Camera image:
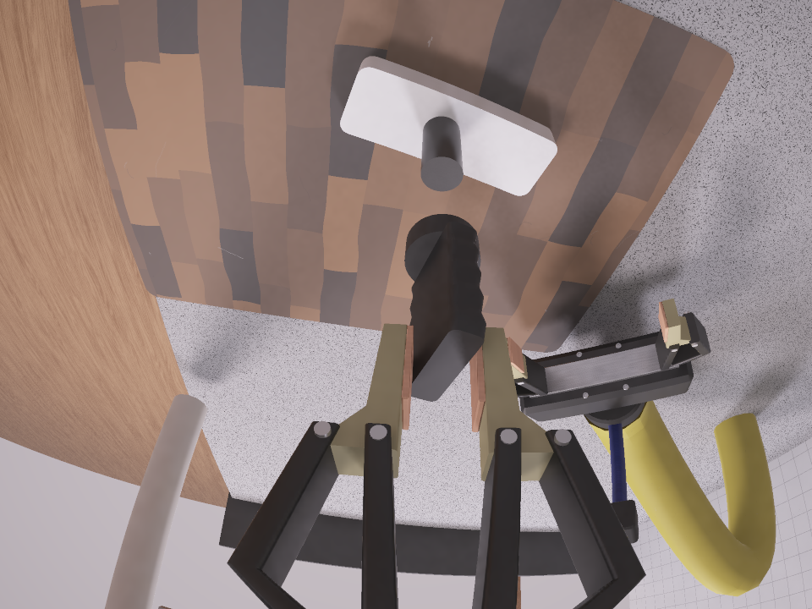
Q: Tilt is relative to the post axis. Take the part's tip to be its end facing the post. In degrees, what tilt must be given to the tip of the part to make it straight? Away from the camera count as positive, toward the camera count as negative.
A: -7°
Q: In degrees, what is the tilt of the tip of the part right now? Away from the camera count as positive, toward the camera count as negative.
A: +7°
